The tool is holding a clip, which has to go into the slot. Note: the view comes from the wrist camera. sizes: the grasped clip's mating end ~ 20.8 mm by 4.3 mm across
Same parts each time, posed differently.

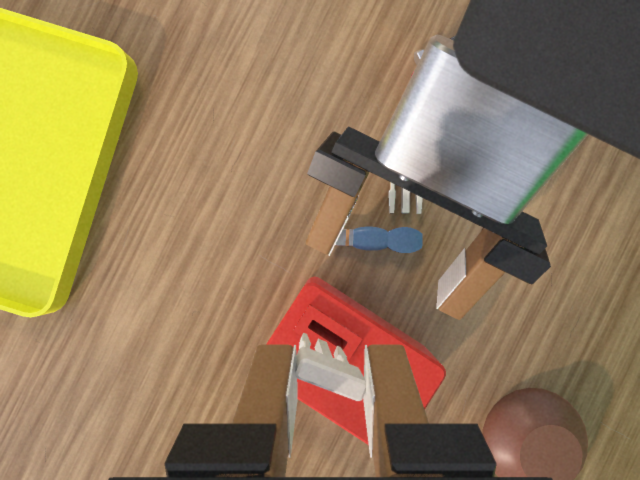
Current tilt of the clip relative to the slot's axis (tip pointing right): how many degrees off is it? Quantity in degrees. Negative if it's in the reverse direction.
-6
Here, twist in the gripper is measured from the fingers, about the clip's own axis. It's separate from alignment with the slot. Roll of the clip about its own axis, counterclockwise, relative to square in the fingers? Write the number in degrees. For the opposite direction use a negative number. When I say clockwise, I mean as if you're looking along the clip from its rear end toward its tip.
-23
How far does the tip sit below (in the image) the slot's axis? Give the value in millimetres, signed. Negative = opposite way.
-1
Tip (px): (320, 344)

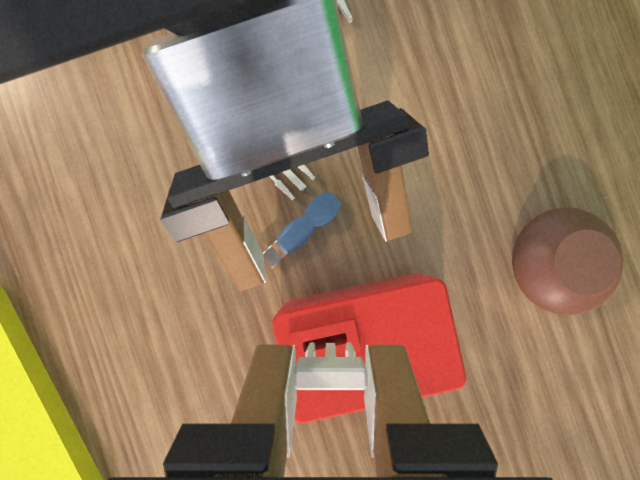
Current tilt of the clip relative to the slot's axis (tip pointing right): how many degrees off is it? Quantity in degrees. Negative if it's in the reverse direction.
0
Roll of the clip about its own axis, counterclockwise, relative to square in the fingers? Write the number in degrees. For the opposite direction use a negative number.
0
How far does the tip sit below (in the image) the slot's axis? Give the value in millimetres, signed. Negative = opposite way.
0
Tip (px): (330, 347)

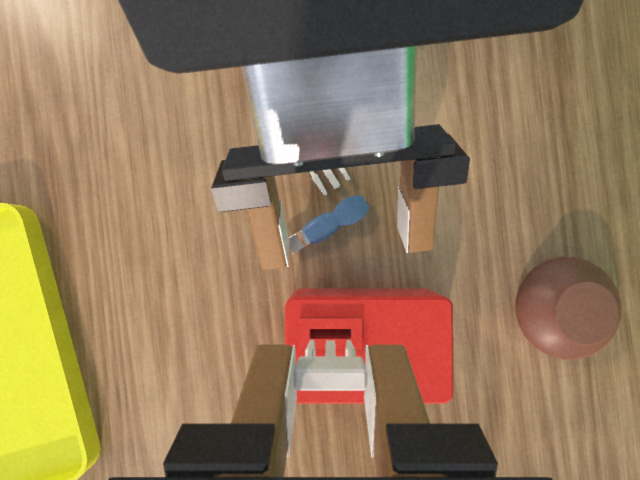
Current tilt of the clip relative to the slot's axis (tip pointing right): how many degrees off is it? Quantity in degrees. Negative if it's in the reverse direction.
0
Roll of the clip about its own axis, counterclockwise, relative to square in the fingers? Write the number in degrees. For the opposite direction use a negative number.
0
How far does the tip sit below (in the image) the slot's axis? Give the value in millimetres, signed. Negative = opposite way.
0
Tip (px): (330, 344)

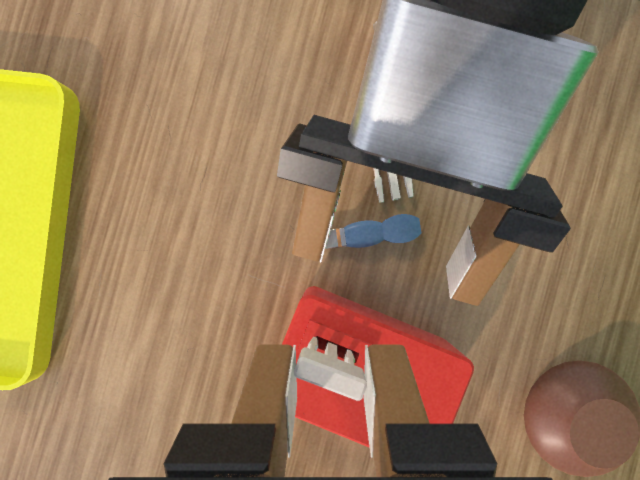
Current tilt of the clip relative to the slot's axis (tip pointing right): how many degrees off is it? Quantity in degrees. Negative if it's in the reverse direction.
0
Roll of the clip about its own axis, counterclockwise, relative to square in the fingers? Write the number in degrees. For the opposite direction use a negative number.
-20
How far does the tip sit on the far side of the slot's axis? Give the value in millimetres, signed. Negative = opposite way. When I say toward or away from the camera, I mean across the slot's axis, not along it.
-1
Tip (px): (330, 348)
